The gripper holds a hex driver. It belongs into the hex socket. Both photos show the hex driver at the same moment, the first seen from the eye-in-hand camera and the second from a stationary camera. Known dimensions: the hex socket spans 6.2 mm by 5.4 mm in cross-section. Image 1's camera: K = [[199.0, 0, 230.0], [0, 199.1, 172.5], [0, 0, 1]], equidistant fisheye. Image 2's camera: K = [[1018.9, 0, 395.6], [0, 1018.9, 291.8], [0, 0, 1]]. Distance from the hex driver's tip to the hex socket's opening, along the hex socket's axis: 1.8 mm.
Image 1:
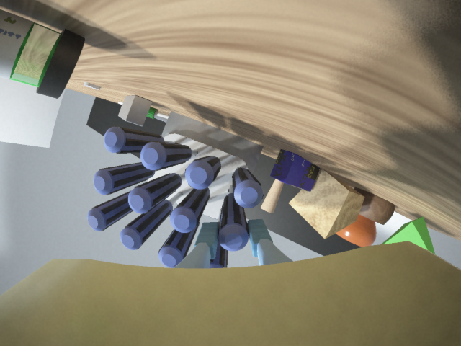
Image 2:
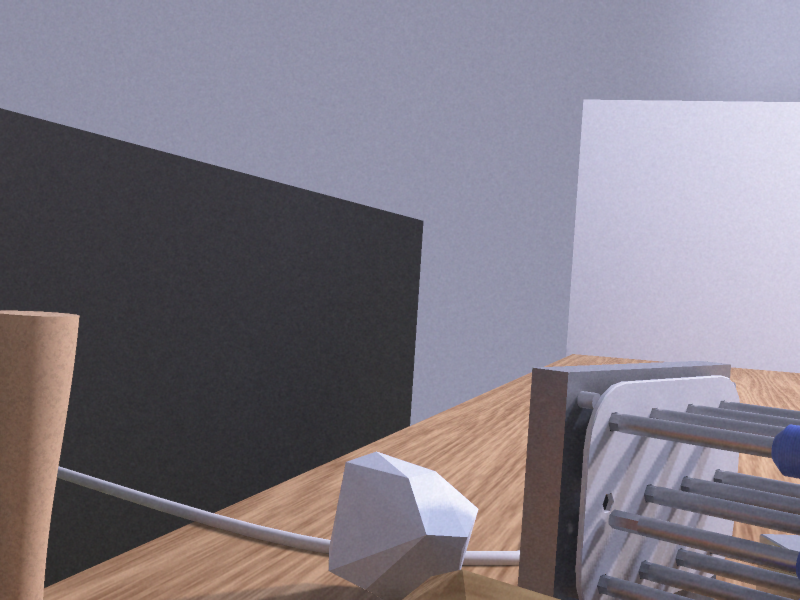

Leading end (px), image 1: (232,187)
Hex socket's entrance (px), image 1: (230,190)
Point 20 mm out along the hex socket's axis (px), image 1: (230,194)
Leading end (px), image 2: (612,518)
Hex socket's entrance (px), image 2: (608,502)
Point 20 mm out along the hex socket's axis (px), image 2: (668,516)
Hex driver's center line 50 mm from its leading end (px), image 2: (774,557)
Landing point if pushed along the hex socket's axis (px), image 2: (607,517)
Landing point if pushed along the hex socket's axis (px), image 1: (232,187)

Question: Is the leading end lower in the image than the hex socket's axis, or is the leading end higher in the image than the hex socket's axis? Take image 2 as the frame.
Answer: Lower
